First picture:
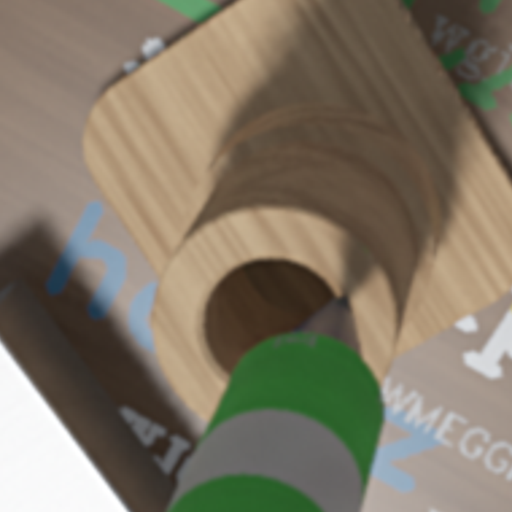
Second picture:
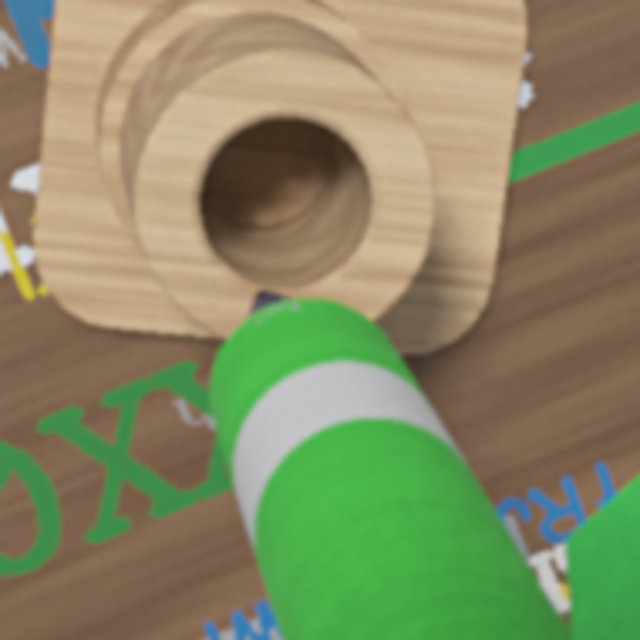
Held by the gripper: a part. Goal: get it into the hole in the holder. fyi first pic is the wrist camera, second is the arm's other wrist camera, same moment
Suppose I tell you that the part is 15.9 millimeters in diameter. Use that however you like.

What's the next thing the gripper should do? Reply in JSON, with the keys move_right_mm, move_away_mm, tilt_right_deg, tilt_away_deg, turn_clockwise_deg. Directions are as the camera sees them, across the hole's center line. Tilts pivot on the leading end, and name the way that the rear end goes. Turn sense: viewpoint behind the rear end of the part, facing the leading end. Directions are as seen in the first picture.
{"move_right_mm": -6.4, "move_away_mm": 6.2, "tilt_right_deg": 0, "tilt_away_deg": 0, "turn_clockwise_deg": 0}
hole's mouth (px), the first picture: (272, 327)
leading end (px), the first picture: (343, 301)
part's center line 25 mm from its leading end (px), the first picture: (316, 374)
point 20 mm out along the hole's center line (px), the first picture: (247, 386)
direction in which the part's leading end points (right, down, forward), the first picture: [0.24, -0.41, 0.88]
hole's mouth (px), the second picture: (287, 204)
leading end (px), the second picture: (263, 297)
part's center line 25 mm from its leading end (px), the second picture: (292, 361)
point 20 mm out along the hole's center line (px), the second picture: (311, 248)
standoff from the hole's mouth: 0.10 cm
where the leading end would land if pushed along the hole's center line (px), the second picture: (262, 294)
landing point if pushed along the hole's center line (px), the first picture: (344, 298)
